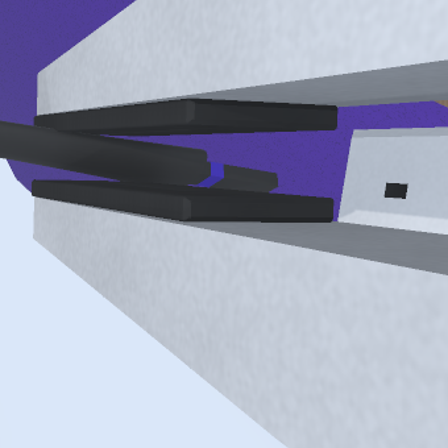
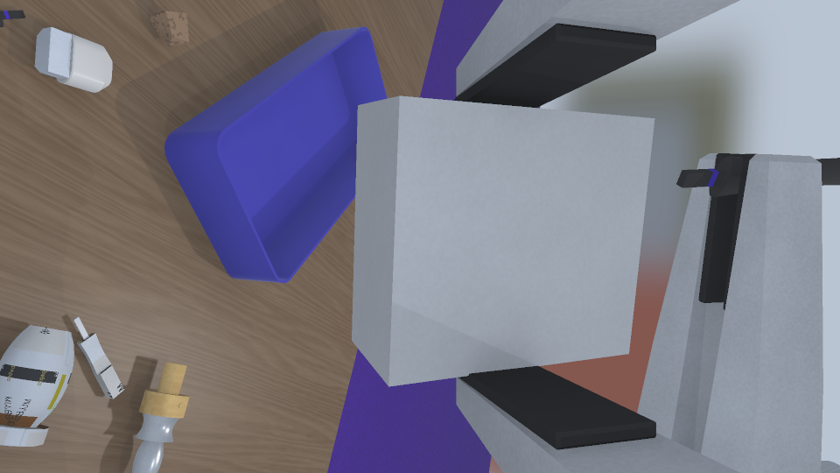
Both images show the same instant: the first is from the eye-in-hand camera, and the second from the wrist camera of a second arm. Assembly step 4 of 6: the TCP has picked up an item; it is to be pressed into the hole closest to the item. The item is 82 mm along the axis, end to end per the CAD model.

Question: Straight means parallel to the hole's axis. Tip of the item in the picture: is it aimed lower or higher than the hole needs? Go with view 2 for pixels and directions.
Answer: lower
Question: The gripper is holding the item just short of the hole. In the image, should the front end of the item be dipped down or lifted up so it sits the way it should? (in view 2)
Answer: up
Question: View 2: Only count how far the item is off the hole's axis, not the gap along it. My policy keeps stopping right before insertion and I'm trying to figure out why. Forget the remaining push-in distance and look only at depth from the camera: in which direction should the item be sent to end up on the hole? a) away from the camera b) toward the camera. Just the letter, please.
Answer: a
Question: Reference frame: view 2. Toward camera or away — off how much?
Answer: 2.6 mm toward the camera.
